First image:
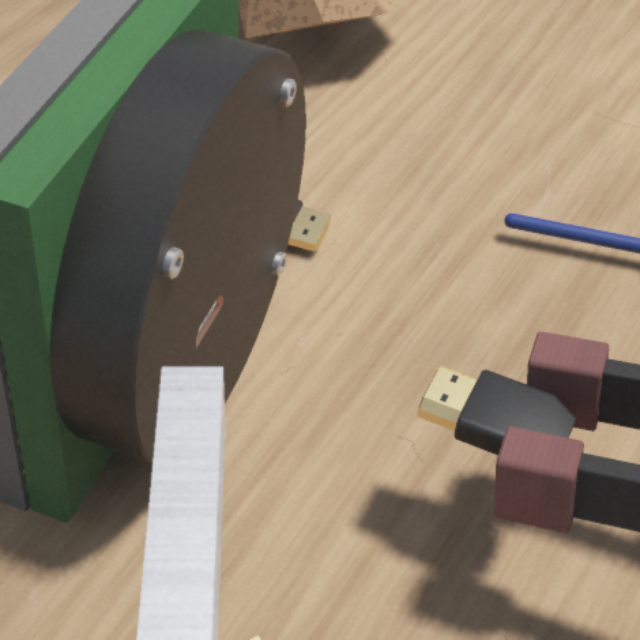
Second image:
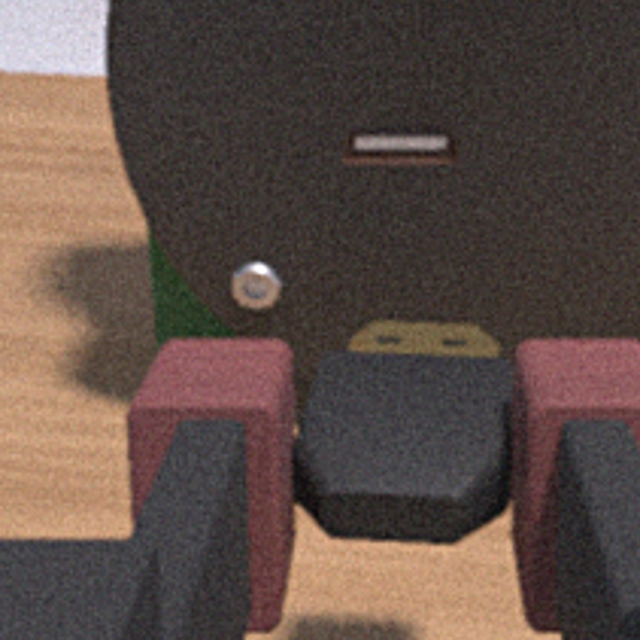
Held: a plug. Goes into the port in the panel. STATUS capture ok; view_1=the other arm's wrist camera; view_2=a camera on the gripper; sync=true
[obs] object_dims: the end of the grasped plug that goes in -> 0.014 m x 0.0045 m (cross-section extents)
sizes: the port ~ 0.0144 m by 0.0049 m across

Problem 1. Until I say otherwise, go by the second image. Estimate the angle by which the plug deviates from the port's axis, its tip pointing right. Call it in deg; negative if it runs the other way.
4

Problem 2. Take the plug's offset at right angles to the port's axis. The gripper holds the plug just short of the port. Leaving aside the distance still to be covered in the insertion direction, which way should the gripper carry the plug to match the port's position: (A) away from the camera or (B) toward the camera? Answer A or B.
B

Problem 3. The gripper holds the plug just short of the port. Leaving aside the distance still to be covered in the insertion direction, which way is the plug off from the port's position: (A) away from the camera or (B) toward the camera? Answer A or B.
A

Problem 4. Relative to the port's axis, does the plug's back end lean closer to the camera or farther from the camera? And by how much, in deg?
0 degrees

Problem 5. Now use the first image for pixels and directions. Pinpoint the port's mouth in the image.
(209, 318)

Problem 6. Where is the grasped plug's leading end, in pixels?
(429, 388)

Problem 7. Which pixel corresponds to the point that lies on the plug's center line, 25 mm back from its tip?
(539, 429)

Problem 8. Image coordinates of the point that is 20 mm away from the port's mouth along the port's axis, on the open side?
(292, 345)

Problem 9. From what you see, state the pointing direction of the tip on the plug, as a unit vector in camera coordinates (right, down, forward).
[-0.90, -0.34, 0.27]

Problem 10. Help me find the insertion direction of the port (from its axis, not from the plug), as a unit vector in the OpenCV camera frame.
[-0.93, -0.29, 0.23]

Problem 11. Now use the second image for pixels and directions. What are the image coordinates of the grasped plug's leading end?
(425, 343)

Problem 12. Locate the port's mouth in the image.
(400, 144)

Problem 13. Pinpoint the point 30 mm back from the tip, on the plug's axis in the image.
(394, 510)

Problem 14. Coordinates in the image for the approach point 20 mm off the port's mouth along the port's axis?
(395, 197)

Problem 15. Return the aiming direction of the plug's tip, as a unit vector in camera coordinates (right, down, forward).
[0.09, -0.41, 0.91]

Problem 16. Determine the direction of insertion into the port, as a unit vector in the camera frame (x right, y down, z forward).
[0.03, -0.40, 0.91]

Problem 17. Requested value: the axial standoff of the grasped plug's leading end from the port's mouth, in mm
51 mm

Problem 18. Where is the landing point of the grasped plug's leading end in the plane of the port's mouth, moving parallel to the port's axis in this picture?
(430, 174)

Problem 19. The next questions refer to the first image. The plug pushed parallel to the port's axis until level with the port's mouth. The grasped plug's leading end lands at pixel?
(216, 319)

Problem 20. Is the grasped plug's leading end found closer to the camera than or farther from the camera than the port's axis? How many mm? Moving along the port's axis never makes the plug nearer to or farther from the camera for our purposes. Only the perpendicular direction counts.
farther, 5 mm

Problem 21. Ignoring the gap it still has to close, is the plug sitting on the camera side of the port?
No
